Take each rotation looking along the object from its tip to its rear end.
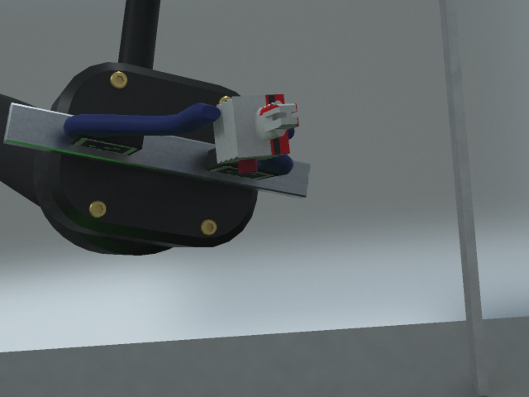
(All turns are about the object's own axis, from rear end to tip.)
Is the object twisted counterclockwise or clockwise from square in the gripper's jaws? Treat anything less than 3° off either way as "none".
counterclockwise
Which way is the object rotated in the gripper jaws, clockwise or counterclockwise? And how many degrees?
counterclockwise, 15.1°
